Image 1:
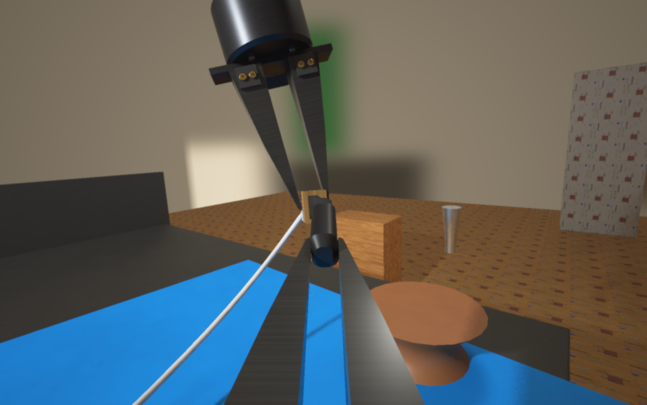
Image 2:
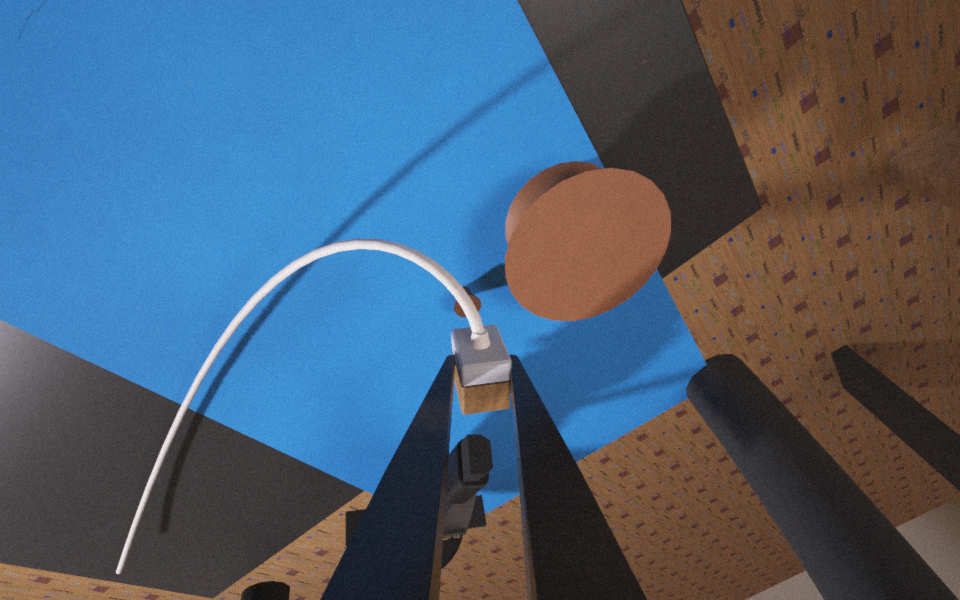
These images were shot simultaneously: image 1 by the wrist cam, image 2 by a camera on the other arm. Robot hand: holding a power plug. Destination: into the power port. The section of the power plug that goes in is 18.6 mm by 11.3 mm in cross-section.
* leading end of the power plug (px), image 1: [324, 209]
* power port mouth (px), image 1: [315, 206]
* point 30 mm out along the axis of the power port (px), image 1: [322, 208]
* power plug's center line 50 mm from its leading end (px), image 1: [324, 253]
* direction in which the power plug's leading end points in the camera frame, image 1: [0.00, -0.48, 0.88]
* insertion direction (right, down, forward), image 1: [-0.18, -0.03, 0.98]
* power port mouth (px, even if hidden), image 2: [480, 389]
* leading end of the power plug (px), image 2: [480, 453]
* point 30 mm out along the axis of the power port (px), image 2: [480, 440]
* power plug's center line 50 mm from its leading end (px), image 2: [454, 481]
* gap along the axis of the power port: 39 mm
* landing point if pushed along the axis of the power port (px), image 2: [480, 390]
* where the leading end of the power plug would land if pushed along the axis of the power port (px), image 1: [315, 206]

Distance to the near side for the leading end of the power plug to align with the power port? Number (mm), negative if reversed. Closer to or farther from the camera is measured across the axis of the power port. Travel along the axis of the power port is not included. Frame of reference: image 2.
0

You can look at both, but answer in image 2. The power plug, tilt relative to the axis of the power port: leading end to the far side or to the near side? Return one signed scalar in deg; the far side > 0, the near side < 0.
-24

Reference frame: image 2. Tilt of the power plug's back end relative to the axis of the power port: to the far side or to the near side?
far side

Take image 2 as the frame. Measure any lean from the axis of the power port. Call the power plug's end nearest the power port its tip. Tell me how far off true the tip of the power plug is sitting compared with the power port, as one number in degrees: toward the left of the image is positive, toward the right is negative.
-17°

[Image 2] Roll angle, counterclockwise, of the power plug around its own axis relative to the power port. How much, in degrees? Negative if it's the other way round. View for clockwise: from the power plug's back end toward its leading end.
2
